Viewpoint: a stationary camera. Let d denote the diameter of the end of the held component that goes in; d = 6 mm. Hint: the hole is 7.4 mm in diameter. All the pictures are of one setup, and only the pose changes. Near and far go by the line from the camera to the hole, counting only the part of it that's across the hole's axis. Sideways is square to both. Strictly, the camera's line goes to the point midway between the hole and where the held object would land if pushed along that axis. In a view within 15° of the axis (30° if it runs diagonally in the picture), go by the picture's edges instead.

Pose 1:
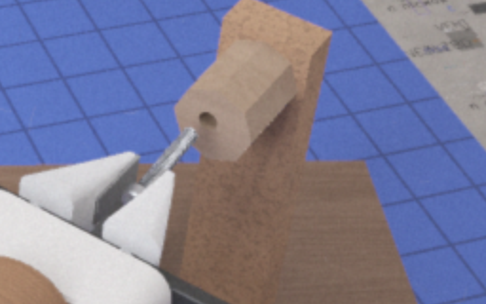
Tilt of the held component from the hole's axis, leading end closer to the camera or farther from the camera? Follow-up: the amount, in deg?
closer, 4°

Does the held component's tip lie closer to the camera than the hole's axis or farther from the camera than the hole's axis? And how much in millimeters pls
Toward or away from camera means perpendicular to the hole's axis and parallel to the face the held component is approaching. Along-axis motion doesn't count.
0 mm

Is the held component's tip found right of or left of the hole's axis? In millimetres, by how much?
left, 1 mm
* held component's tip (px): (191, 133)

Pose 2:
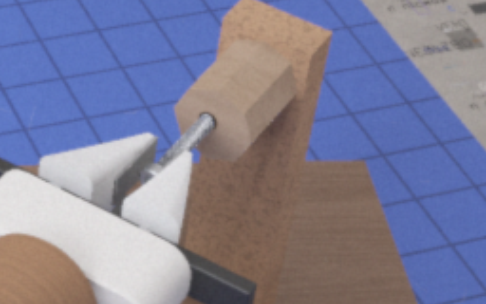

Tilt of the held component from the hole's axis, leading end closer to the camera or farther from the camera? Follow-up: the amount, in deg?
0°

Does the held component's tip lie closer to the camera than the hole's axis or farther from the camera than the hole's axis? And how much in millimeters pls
0 mm

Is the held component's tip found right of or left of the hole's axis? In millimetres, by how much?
0 mm
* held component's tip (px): (207, 121)

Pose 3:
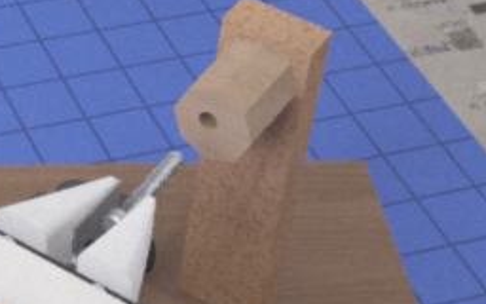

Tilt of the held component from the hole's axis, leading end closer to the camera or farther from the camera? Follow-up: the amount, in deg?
closer, 5°

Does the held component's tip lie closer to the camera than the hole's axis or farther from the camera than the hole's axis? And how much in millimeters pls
closer, 2 mm

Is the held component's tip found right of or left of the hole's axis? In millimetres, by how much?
right, 1 mm
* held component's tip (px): (176, 158)

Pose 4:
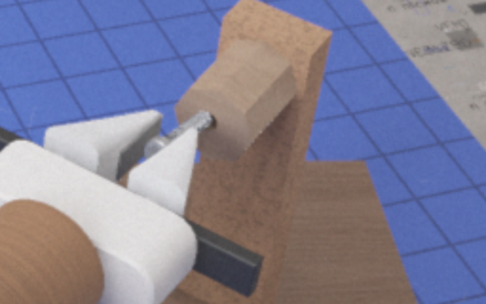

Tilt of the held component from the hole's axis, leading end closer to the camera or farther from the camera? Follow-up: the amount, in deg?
farther, 15°

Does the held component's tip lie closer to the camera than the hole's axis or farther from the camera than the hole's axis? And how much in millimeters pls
0 mm

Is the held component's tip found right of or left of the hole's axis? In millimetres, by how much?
left, 1 mm
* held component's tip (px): (204, 118)

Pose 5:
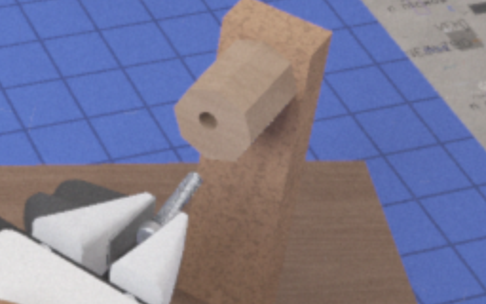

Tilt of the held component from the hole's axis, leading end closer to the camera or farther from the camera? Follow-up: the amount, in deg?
farther, 5°

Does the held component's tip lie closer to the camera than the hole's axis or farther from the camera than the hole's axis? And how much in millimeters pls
farther, 19 mm
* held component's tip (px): (194, 178)

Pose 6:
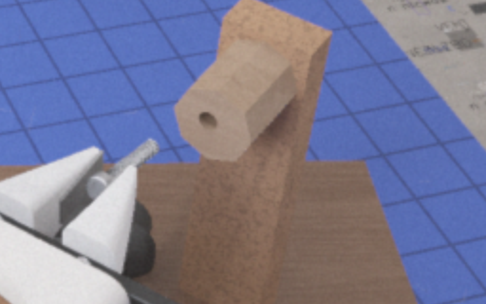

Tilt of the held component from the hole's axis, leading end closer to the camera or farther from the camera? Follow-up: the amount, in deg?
farther, 10°

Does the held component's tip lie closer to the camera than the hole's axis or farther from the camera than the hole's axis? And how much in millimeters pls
farther, 20 mm

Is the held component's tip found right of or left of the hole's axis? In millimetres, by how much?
left, 8 mm
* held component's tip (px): (152, 147)

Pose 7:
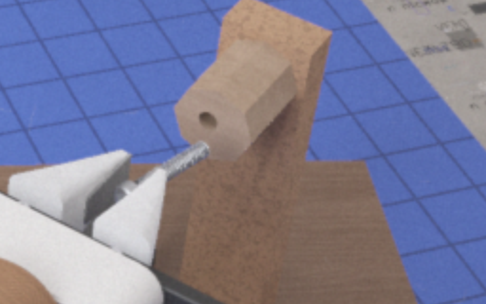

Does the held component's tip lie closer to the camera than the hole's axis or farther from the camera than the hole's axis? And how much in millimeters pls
closer, 8 mm

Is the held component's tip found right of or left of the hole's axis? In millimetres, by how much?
right, 5 mm
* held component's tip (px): (203, 148)

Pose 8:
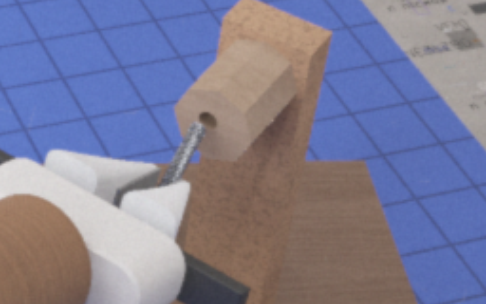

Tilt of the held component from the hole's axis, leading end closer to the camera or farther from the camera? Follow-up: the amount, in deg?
closer, 16°

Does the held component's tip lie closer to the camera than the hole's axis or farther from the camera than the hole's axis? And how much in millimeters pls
closer, 2 mm
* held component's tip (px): (199, 127)
